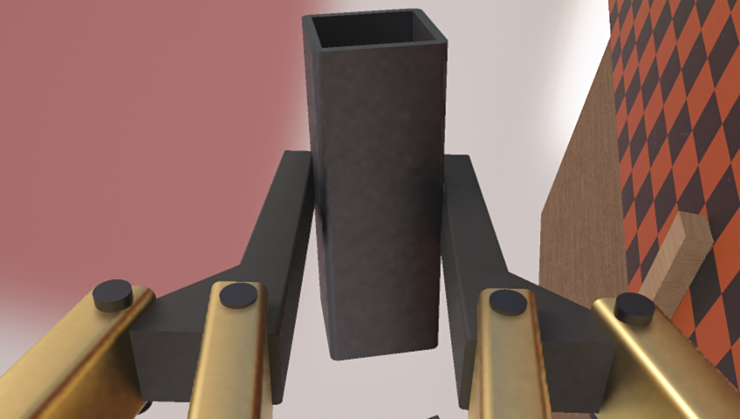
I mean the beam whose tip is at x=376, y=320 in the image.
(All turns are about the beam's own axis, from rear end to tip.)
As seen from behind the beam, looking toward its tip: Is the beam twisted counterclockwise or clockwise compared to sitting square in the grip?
counterclockwise
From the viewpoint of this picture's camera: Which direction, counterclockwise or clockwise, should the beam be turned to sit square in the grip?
clockwise
